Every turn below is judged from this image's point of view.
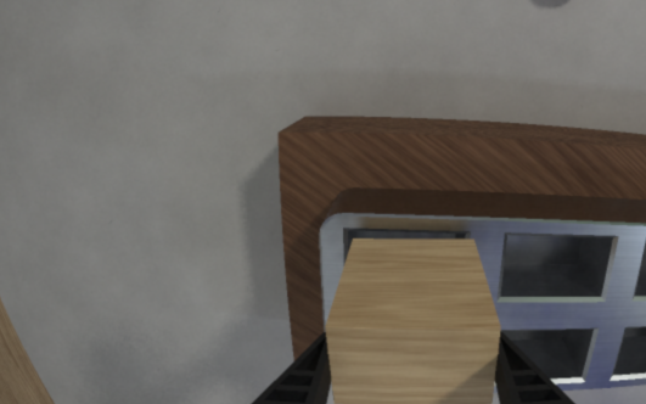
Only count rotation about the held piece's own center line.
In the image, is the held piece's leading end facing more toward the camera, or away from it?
Away
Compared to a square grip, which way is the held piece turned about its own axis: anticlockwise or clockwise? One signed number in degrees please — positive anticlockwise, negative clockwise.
0
